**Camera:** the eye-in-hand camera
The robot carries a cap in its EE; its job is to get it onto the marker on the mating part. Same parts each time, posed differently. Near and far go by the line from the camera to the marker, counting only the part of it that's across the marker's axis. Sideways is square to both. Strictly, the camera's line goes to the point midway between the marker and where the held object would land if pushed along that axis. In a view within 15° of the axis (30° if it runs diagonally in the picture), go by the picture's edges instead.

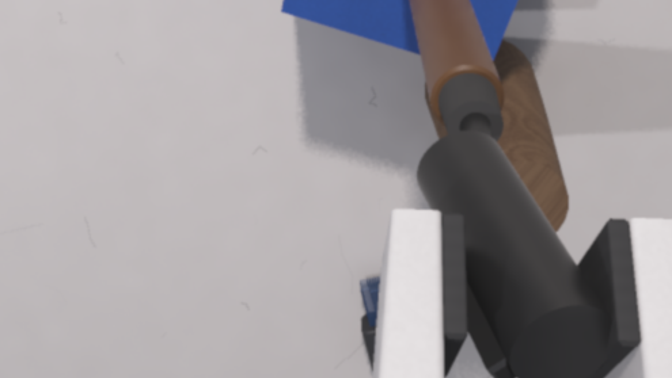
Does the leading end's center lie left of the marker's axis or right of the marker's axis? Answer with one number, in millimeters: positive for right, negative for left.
-3.6
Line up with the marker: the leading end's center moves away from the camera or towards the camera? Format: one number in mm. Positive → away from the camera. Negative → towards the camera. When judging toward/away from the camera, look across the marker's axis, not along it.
3.7
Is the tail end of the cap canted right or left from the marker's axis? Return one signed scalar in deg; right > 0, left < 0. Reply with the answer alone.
10
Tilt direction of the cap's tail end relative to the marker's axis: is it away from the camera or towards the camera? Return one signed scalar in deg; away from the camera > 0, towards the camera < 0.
12
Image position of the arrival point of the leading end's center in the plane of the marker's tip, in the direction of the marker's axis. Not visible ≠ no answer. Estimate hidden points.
(450,129)

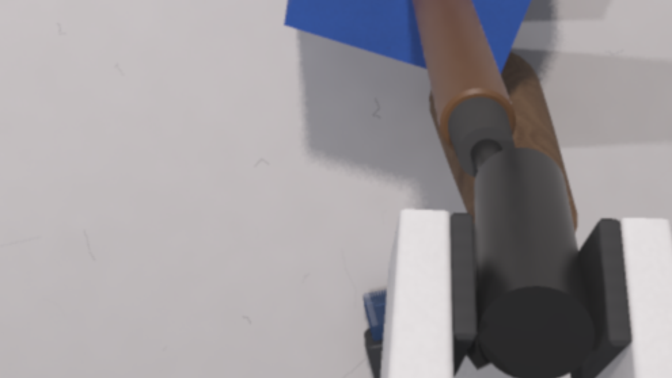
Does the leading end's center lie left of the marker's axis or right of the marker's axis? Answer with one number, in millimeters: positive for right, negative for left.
2.9
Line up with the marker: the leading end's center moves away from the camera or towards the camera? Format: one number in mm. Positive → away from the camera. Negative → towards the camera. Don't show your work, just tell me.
0.1
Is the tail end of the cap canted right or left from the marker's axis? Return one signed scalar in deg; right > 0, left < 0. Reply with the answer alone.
-5
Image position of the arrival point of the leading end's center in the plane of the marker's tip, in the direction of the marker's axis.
(512,168)

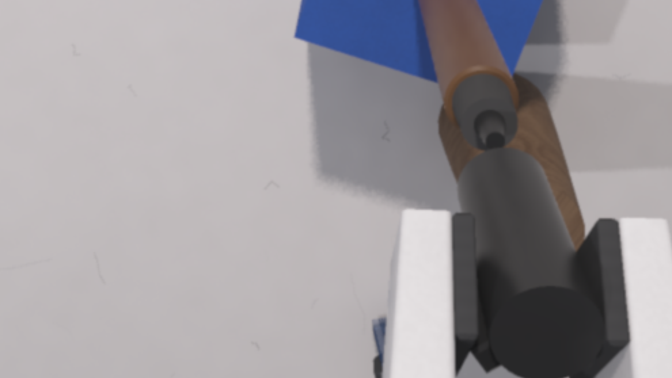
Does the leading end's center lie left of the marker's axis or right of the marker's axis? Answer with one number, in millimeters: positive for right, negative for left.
-1.2
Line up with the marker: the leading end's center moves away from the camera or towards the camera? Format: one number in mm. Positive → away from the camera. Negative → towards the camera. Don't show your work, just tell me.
-2.5
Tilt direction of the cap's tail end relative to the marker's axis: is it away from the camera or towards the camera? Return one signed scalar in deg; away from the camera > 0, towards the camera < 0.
4
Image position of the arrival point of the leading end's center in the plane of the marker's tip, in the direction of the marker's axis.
(492,159)

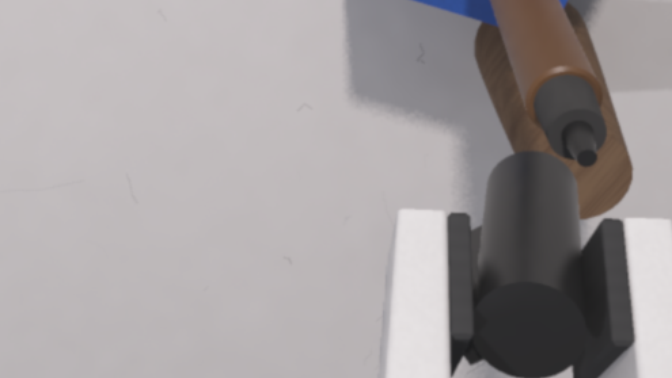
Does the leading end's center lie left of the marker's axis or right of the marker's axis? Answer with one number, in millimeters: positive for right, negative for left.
-8.5
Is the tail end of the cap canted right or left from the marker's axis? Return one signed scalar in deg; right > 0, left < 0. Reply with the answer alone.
-7
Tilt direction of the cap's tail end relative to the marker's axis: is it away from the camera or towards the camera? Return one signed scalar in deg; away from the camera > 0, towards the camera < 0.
-9
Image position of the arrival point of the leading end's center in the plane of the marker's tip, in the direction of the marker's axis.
(523,162)

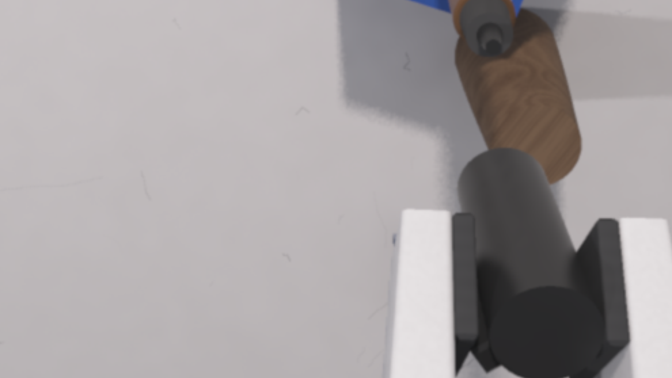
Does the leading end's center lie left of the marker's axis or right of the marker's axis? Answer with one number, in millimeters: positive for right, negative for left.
-4.3
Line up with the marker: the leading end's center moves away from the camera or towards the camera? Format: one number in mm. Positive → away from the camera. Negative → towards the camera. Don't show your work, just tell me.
-3.0
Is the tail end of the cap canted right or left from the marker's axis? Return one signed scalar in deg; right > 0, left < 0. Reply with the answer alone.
2
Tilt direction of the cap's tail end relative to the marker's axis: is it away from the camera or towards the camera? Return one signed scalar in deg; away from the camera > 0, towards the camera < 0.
2
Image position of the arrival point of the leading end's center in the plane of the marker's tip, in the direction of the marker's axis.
(473,69)
